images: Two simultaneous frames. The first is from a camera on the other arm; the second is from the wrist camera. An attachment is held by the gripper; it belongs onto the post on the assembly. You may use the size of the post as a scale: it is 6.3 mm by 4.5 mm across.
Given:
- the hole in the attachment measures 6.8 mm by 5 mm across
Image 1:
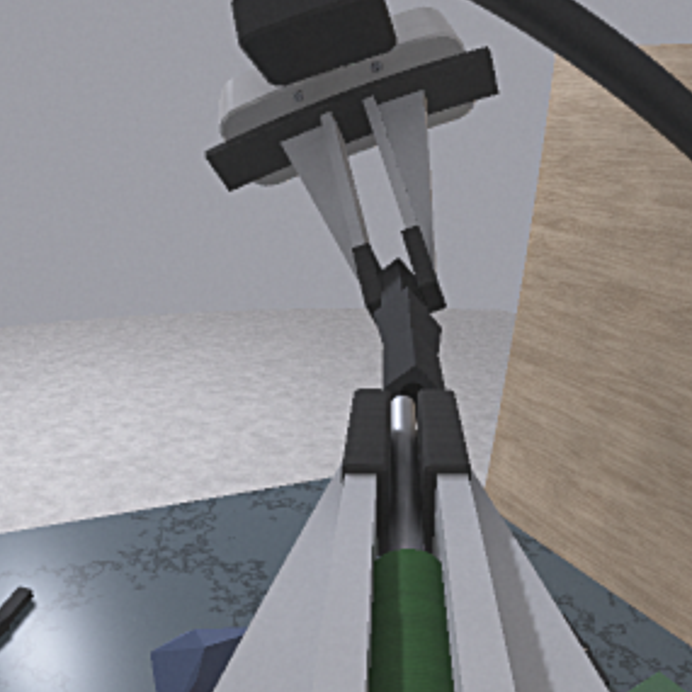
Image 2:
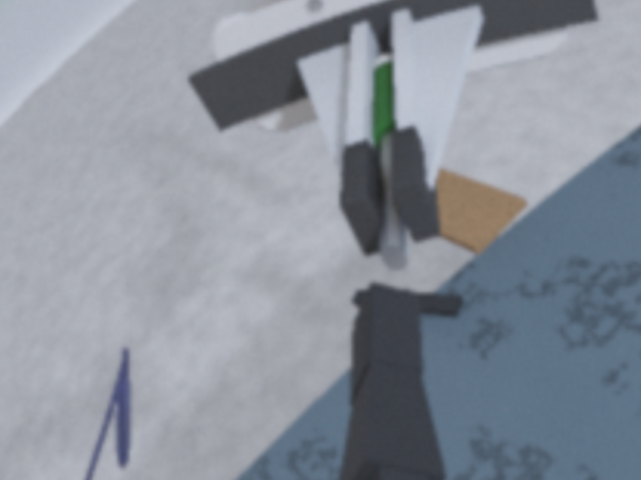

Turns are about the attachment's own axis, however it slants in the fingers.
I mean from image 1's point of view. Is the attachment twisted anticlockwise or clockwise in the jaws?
Anticlockwise

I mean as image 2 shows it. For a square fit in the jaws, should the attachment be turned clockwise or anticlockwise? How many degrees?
19° anticlockwise

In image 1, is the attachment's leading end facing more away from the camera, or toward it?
Toward
